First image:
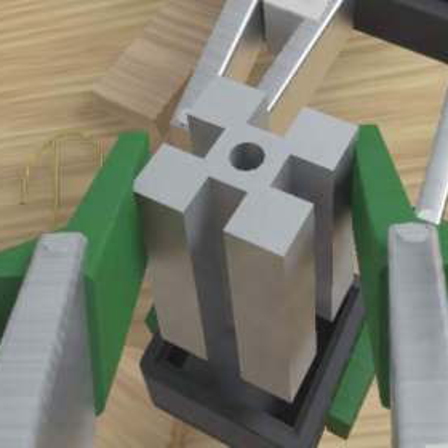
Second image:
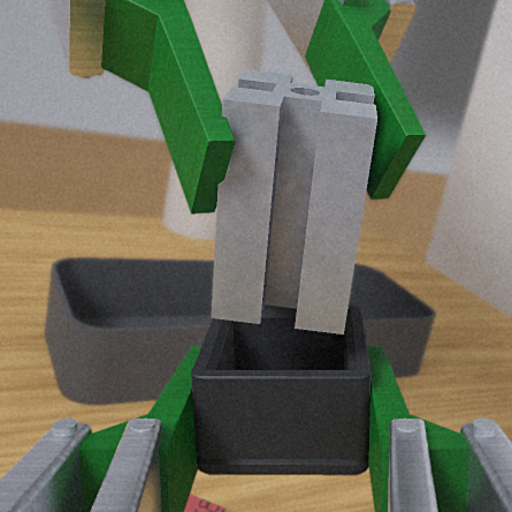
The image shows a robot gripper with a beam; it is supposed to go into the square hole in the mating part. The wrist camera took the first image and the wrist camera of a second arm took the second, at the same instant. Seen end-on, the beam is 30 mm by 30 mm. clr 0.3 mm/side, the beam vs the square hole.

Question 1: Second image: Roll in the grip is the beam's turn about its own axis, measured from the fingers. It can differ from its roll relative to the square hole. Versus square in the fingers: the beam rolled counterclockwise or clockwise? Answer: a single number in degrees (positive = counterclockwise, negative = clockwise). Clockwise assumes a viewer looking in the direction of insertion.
-28.1

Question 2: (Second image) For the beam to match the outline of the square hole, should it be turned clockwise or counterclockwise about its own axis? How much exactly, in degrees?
1.8 deg counterclockwise

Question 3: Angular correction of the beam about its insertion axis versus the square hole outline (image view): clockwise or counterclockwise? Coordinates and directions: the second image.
counterclockwise

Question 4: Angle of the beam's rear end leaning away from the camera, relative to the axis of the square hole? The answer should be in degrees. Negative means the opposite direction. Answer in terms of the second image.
-8.8

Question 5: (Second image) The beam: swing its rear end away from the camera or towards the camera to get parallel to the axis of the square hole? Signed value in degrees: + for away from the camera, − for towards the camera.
8.8
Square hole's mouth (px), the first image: (259, 324)
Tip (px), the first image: (259, 307)
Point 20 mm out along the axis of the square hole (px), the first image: (259, 291)
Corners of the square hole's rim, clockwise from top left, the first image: (230, 236), (350, 293), (293, 425), (165, 358)
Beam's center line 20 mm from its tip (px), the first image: (255, 253)
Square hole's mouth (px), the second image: (285, 336)
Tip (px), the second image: (283, 292)
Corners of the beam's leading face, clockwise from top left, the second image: (233, 256), (345, 270), (343, 334), (211, 318)
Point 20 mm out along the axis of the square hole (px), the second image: (284, 260)
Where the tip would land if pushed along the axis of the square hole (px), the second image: (284, 335)
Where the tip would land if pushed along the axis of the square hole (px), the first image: (260, 326)
